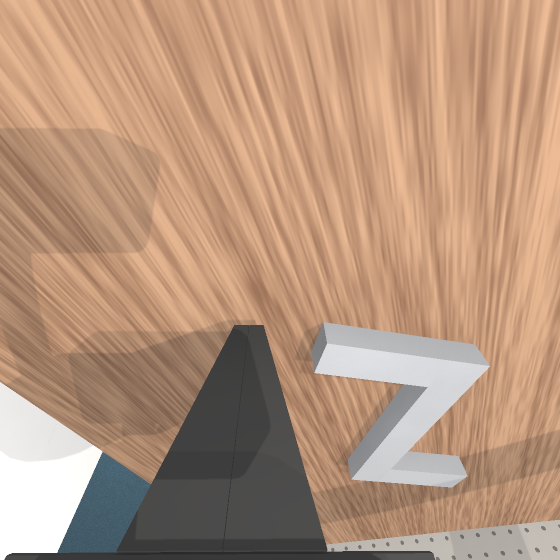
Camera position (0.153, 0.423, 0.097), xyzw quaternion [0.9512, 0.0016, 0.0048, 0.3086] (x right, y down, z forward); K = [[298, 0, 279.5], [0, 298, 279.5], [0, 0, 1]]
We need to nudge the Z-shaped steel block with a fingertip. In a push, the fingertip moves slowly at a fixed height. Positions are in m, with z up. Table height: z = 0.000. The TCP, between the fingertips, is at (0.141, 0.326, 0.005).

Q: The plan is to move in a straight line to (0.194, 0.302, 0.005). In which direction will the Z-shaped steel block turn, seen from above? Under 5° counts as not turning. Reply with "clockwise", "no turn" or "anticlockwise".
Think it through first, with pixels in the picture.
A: The push goes from (249, 335) to (361, 369).
In the picture, it goes mostly right.
The center of mass is at (402, 423).
The push's line passes above the center of mass.
Pushing right, above the center of mass, turns it clockwise.
Answer: clockwise
